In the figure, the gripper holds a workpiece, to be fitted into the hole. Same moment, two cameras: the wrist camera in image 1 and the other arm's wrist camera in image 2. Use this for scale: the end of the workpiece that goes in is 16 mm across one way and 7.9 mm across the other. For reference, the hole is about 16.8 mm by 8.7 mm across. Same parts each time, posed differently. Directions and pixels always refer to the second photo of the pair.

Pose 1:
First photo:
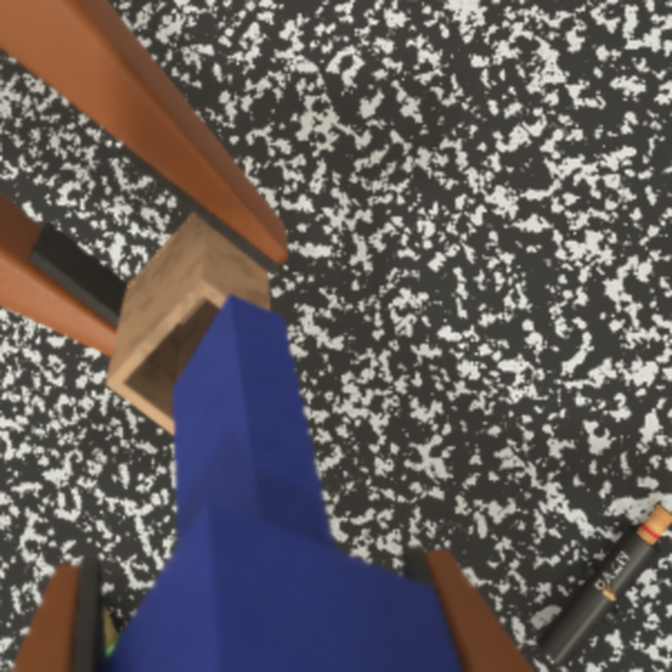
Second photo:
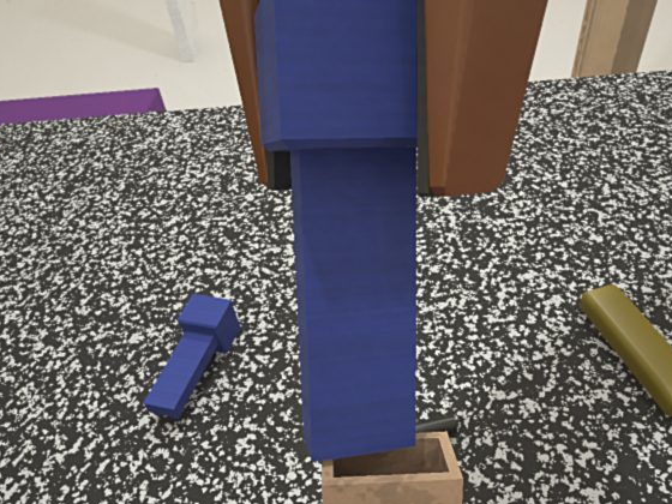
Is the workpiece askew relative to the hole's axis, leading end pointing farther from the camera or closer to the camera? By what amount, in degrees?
Closer, 5.8 deg
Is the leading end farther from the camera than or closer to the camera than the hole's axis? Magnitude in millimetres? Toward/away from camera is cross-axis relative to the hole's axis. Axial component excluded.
Farther, 3 mm
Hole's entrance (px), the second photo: [388, 456]

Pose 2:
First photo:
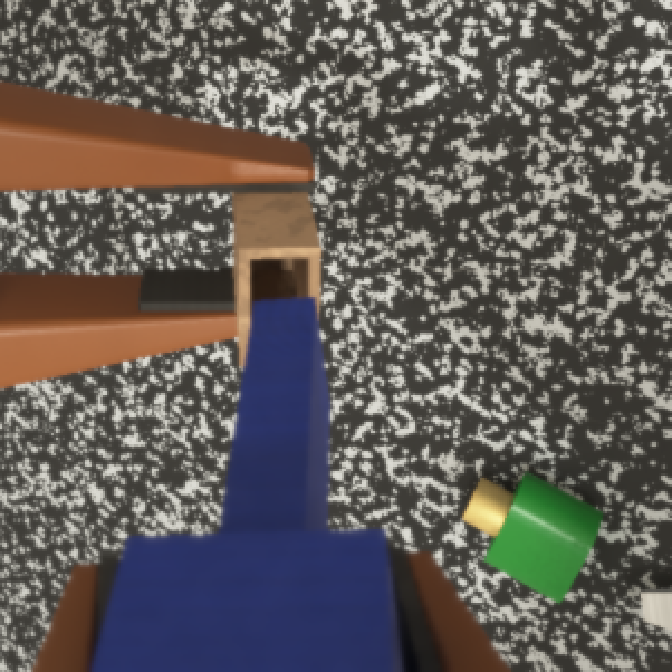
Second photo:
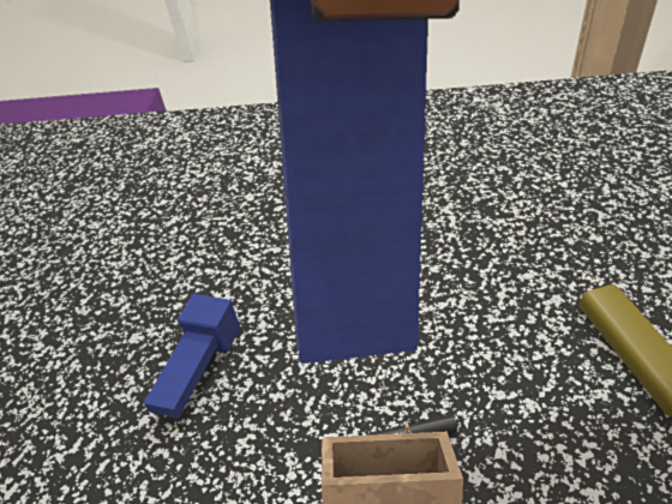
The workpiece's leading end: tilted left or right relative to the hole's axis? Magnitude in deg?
Left, 0.5 deg
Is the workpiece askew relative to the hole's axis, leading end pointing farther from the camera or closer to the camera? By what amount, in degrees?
Farther, 7.2 deg
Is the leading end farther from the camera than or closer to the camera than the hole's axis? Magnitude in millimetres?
0 mm
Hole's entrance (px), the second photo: [388, 456]
